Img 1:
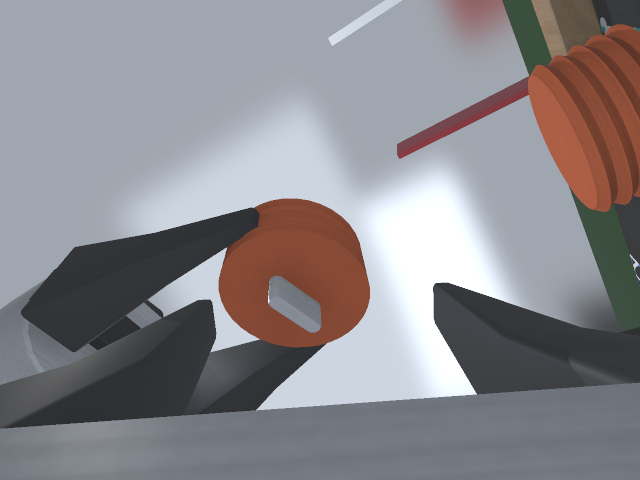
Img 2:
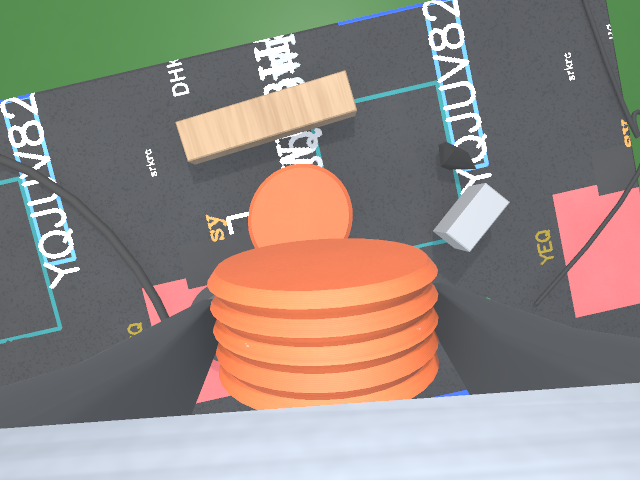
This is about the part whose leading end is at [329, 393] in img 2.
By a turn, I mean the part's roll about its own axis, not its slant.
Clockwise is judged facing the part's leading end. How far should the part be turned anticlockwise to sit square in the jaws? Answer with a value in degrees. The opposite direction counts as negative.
-14
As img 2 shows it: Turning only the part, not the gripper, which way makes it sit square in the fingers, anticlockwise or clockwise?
Anticlockwise
